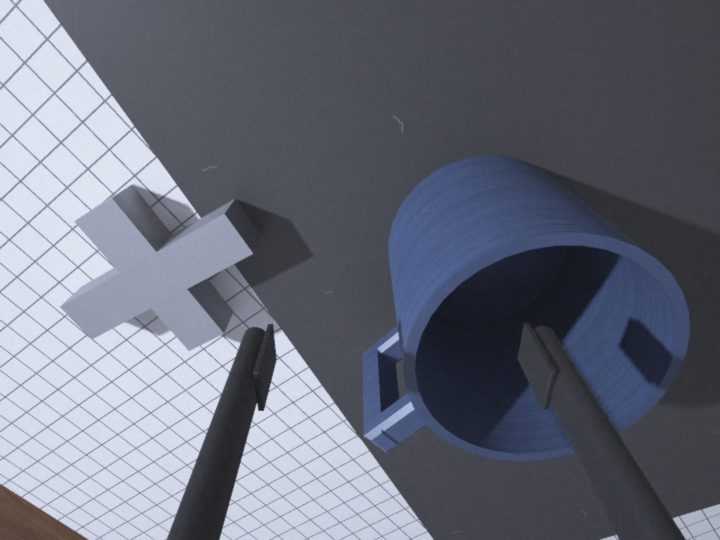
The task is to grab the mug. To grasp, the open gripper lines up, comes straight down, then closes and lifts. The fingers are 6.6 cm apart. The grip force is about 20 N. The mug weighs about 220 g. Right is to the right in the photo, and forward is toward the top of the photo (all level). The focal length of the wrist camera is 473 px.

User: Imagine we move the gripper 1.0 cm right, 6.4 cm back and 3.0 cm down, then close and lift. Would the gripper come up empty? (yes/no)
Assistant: yes

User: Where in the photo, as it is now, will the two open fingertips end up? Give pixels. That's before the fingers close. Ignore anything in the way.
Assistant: (327, 433) and (497, 432)

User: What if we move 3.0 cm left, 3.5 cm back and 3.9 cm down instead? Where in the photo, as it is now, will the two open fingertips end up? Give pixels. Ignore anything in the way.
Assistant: (218, 358) and (394, 357)

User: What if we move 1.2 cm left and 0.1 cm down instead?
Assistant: (230, 340) and (474, 339)

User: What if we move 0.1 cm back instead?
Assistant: (275, 343) and (520, 342)

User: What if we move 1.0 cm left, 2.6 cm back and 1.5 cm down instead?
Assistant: (259, 378) and (463, 377)
